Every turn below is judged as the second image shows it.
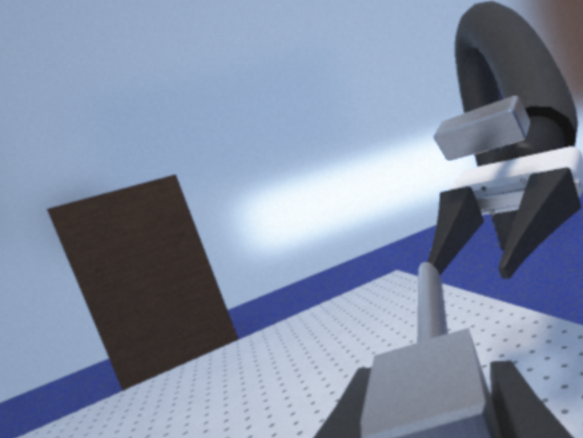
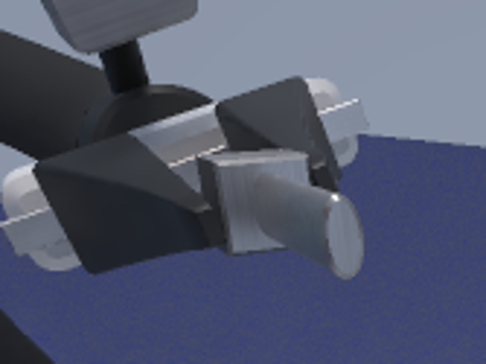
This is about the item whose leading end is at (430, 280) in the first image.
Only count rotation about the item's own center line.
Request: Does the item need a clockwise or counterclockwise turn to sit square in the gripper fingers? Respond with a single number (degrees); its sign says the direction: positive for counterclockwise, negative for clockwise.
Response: 15
